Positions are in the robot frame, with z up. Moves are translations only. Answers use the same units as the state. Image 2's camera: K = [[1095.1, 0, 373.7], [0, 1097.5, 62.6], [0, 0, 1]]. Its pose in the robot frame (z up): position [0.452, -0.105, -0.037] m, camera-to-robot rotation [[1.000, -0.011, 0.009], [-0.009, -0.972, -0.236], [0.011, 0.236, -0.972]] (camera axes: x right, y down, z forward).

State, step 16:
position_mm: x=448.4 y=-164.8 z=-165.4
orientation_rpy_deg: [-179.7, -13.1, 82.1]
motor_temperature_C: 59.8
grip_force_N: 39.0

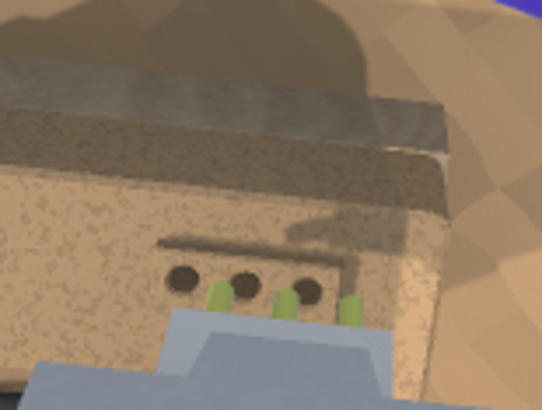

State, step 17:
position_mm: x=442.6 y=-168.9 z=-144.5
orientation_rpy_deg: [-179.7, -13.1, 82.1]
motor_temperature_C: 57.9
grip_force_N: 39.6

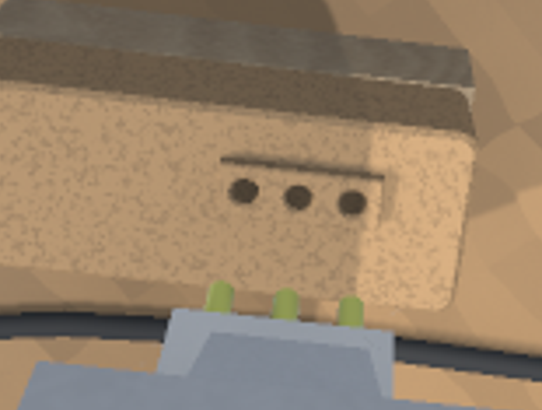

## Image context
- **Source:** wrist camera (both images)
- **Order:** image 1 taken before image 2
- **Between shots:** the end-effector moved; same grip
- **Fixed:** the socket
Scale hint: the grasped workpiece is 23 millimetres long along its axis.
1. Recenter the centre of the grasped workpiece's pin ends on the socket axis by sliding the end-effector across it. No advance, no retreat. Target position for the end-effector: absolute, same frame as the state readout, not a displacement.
x=442.3 y=-169.0 z=-144.5
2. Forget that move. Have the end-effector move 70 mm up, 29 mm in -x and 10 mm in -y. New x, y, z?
x=413.6 y=-178.9 z=-74.5
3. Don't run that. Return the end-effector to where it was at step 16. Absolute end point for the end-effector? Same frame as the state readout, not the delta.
x=448.4 y=-164.8 z=-165.4
